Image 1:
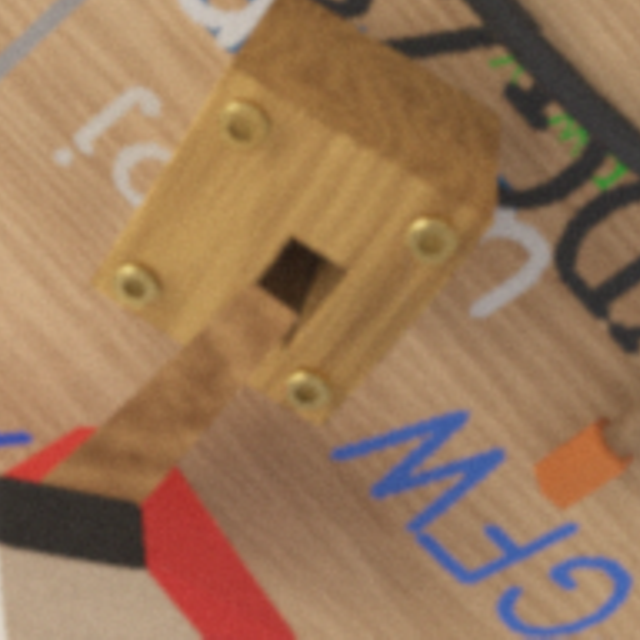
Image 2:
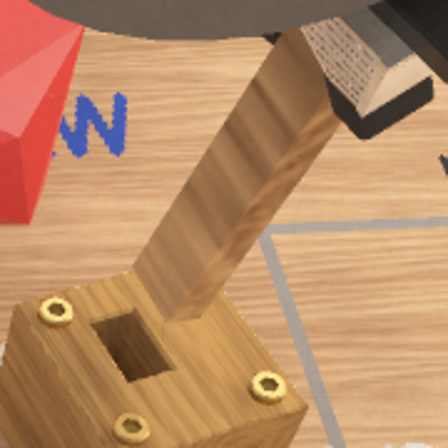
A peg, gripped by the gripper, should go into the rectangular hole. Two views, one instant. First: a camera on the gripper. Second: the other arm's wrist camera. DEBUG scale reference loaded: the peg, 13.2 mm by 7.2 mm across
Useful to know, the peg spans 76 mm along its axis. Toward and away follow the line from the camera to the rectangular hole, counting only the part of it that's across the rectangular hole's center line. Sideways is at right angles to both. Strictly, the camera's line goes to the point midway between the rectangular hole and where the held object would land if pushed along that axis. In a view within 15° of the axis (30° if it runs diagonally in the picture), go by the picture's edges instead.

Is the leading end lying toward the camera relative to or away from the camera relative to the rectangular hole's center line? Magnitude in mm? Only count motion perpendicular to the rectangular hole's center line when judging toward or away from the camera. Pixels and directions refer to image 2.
away, 1.9 mm

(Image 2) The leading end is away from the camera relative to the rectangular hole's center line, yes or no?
yes

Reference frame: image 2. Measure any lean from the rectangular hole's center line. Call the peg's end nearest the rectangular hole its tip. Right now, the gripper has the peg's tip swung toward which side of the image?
Left

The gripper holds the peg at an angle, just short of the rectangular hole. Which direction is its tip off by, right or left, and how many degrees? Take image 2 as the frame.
Left, 11 degrees

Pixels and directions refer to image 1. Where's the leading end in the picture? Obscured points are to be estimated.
(244, 337)

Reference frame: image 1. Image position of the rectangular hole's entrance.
(289, 295)

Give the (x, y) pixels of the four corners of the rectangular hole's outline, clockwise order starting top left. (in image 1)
(290, 238), (349, 273), (288, 349), (232, 315)

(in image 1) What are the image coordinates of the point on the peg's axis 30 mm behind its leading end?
(136, 453)

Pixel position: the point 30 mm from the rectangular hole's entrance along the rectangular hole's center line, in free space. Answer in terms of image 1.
(230, 439)

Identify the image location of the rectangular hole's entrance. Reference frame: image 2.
(131, 344)

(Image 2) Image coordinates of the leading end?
(165, 292)

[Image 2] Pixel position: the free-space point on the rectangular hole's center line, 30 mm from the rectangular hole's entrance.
(168, 229)

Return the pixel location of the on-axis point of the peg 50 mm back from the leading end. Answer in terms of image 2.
(308, 82)

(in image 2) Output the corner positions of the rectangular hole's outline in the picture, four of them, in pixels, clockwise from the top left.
(90, 321), (133, 309), (172, 367), (129, 380)

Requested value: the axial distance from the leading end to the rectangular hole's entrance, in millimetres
13.5 mm

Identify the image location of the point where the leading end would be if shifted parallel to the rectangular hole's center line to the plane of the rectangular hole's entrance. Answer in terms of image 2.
(148, 341)

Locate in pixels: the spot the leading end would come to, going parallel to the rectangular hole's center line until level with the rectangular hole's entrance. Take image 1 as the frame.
(269, 279)

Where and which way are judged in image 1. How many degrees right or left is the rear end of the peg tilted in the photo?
9° left.
